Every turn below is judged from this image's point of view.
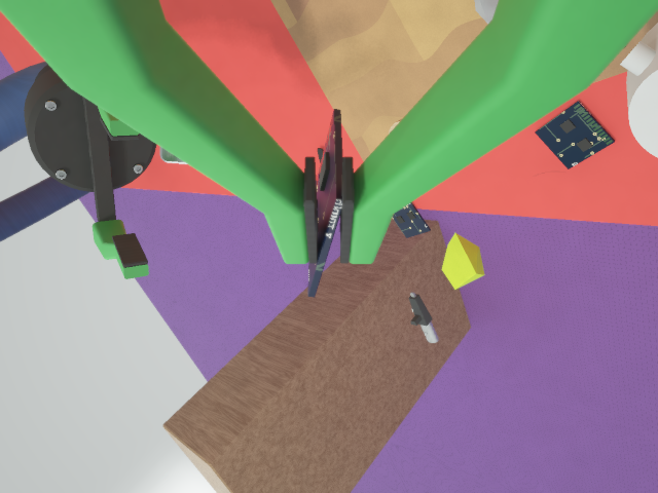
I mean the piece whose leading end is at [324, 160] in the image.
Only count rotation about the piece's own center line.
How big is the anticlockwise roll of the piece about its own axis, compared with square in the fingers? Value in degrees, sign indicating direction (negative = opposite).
-12
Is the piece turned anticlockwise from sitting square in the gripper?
no
